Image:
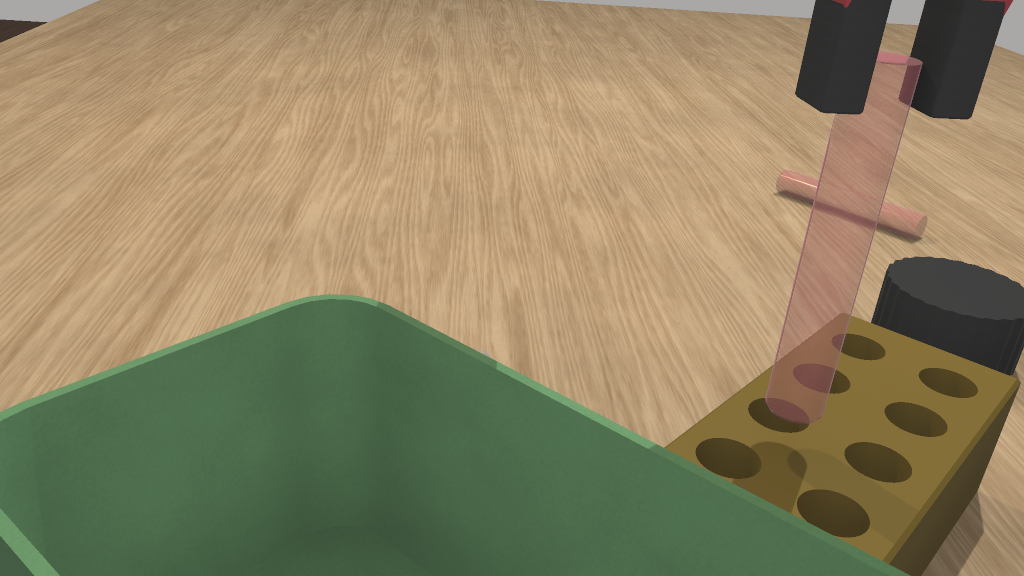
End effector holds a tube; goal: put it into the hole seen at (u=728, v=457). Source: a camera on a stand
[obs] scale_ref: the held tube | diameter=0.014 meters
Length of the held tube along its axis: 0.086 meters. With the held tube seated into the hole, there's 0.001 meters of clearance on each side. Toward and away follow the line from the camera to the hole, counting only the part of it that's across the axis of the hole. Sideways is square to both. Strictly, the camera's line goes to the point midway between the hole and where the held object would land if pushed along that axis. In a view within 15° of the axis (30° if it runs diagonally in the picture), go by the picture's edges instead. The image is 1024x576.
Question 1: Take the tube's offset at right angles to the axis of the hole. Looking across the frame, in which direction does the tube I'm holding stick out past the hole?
To the right.

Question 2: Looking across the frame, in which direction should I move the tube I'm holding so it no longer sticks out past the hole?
To the left.

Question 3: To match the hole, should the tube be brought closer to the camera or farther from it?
Closer
